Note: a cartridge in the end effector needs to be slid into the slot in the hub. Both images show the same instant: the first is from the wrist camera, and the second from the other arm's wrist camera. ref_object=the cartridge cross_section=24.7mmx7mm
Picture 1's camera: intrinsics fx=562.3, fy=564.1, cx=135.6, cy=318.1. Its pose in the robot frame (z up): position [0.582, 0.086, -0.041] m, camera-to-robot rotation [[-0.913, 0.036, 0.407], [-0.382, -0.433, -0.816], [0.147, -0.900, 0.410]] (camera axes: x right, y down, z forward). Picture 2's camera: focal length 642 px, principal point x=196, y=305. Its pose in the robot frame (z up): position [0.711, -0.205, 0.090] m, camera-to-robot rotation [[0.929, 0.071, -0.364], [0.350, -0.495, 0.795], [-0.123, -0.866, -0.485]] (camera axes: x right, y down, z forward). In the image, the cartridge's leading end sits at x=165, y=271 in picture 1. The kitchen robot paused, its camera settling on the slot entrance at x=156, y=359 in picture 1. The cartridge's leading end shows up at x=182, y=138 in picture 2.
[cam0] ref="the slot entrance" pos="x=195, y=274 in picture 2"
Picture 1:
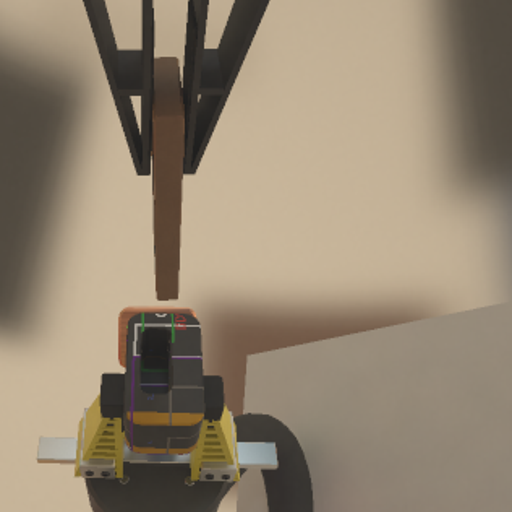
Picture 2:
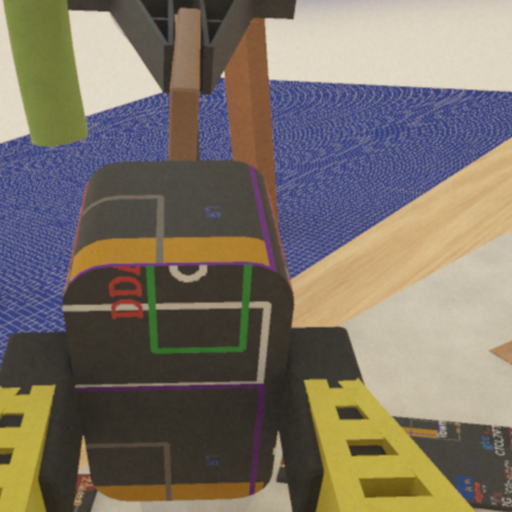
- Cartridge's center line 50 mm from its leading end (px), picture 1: x=166, y=144
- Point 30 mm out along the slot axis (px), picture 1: x=158, y=316
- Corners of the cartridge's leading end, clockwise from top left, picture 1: x=155, y=244, x=172, y=244, x=176, y=299, x=158, y=300
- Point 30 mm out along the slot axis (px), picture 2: x=191, y=192
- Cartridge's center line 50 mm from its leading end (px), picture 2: x=187, y=66
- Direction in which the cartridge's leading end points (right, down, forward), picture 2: [-0.01, 0.64, -0.77]
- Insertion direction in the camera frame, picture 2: [0.03, 0.63, -0.77]
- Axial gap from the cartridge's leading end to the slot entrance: 51.9 mm
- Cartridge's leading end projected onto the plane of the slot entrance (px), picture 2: x=187, y=262
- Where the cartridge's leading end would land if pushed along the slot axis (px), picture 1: x=159, y=354
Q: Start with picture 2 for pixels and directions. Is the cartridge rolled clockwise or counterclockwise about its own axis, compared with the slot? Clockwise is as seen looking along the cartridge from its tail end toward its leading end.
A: Counterclockwise
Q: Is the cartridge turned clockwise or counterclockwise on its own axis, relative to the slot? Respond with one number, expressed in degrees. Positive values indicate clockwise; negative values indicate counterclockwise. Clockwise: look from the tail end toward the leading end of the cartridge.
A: -2
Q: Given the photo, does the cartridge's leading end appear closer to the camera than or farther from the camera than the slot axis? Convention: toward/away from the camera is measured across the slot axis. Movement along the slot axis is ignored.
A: Closer
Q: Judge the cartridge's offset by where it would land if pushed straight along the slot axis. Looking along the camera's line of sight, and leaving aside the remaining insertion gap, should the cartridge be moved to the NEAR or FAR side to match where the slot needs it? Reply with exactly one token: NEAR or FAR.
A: FAR
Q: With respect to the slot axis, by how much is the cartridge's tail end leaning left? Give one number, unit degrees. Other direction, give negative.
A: -2
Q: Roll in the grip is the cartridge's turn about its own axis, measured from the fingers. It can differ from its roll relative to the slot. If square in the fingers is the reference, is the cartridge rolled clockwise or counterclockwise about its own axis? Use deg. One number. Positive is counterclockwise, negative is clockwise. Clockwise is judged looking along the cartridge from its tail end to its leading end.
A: 0
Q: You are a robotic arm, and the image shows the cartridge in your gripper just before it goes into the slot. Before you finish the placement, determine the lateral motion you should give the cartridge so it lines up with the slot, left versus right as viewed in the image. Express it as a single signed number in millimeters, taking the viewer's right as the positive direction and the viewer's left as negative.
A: +1.4 mm
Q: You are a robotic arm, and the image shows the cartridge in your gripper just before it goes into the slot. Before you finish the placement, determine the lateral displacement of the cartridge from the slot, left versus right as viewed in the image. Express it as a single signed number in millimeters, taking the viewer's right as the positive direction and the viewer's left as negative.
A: -1.4 mm
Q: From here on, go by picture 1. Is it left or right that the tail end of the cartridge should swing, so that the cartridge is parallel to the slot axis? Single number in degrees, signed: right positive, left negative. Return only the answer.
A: 2
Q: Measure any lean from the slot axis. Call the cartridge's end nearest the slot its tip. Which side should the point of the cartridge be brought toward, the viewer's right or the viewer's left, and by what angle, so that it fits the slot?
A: The viewer's left, 2°
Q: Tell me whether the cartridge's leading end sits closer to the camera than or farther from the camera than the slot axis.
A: Farther
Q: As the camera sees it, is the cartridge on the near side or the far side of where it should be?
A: the far side
